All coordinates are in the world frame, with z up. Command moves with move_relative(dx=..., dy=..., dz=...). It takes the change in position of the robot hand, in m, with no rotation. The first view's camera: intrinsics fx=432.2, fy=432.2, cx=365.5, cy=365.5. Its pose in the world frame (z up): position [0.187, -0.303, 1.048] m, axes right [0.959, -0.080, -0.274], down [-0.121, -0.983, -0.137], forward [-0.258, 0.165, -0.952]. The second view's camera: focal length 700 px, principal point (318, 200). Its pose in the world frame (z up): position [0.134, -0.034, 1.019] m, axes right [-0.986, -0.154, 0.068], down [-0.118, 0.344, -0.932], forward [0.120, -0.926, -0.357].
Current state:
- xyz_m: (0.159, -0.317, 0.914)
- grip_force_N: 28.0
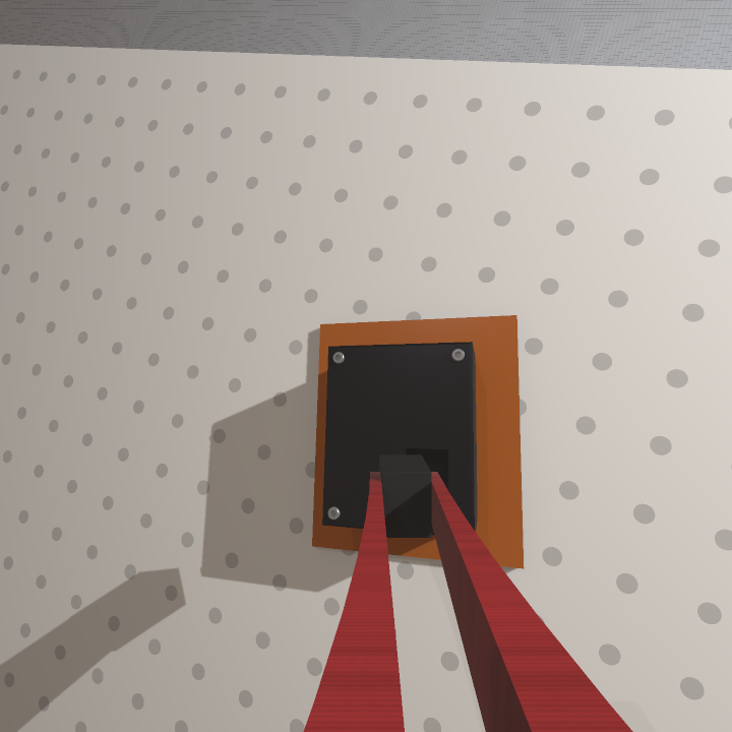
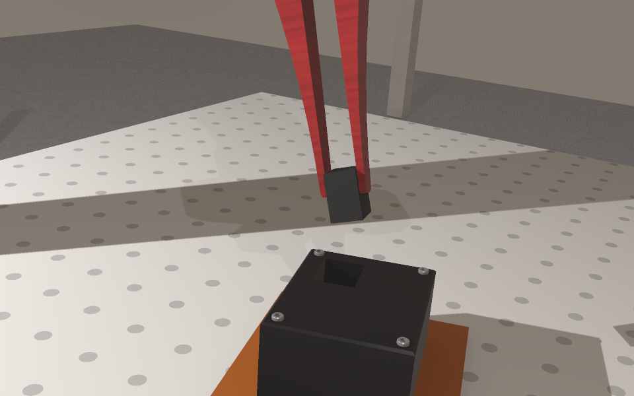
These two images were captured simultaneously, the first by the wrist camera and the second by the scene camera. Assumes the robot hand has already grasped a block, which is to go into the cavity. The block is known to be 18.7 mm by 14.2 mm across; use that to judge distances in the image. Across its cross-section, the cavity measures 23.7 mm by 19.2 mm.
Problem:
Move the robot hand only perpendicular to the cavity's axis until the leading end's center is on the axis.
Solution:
move_relative(dx=0.003, dy=-0.002, dz=0.000)

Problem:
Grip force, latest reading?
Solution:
28.0 N

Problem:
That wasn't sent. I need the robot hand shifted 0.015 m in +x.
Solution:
move_relative(dx=0.015, dy=0.000, dz=0.000)
